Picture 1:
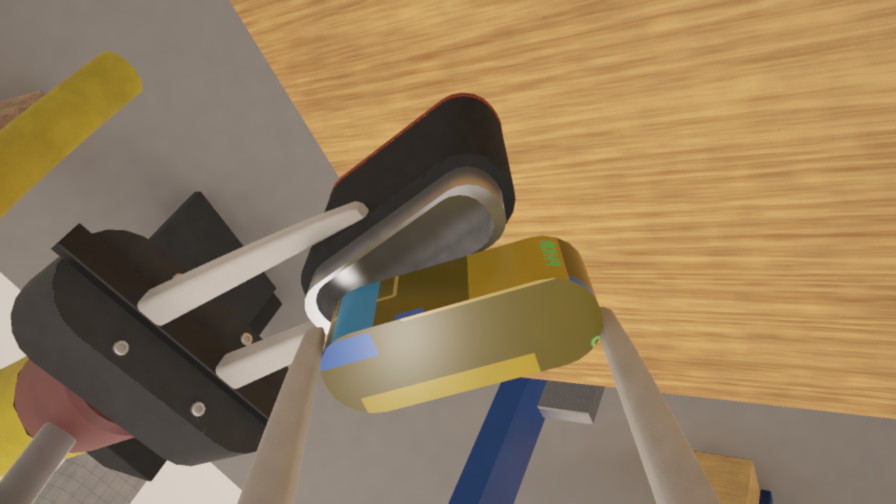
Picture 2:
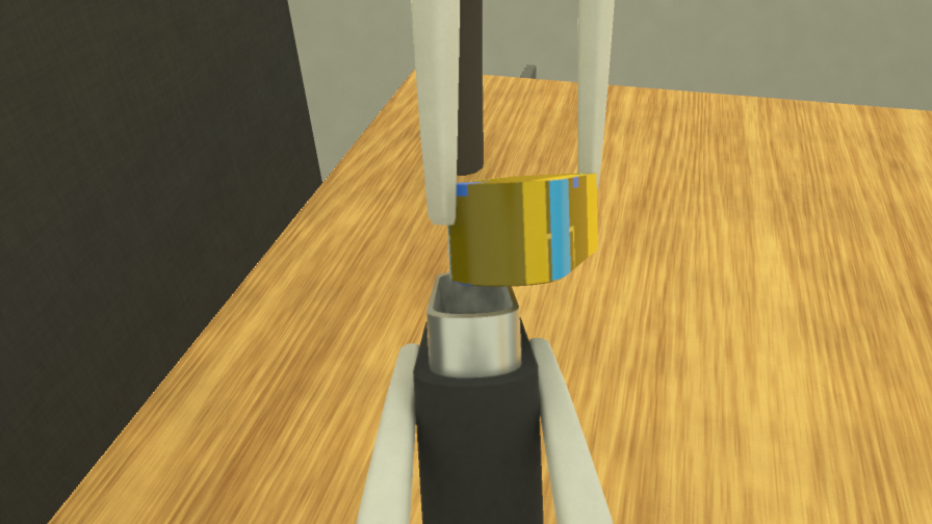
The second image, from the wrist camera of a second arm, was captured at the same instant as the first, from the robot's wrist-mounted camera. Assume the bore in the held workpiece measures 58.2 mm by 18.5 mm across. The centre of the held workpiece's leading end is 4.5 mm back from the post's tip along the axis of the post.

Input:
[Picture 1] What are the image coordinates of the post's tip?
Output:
(401, 265)
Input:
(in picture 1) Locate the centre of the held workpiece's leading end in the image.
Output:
(457, 301)
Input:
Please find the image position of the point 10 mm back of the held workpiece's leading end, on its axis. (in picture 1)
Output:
(458, 325)
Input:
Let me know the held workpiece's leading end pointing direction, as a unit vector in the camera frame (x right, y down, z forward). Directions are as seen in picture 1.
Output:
[0.00, -0.49, 0.87]
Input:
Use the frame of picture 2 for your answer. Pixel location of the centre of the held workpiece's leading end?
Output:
(532, 262)
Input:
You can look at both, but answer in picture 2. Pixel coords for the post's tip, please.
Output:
(471, 289)
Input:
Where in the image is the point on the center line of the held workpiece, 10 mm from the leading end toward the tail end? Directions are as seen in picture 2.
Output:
(531, 218)
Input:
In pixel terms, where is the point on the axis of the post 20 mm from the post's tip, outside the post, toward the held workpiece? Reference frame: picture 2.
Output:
(467, 198)
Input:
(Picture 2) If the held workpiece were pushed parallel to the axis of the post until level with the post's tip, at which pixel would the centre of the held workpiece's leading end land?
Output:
(533, 281)
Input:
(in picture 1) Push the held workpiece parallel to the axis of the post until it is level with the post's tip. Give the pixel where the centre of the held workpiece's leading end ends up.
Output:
(457, 291)
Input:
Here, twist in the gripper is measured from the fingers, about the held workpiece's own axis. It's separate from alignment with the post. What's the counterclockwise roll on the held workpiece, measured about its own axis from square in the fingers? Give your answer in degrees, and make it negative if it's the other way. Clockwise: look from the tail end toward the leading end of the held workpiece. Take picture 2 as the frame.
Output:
15
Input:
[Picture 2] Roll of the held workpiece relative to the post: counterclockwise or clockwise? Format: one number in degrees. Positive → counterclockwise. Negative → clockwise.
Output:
-19
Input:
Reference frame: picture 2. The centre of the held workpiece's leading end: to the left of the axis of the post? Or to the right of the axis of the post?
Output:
right
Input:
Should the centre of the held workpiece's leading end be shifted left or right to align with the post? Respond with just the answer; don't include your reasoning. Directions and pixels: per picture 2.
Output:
left
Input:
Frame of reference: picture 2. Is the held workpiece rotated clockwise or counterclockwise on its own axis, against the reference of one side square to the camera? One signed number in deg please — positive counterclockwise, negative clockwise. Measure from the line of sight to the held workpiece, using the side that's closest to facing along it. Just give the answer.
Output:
-14
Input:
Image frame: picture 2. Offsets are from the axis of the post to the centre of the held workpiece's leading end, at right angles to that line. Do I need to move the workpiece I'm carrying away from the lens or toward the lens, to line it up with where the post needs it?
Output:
I need to move it toward the lens.
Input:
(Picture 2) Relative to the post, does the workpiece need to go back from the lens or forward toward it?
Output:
Forward toward the lens, 6.8 mm.
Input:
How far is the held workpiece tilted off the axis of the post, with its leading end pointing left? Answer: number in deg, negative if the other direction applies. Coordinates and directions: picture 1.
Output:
0
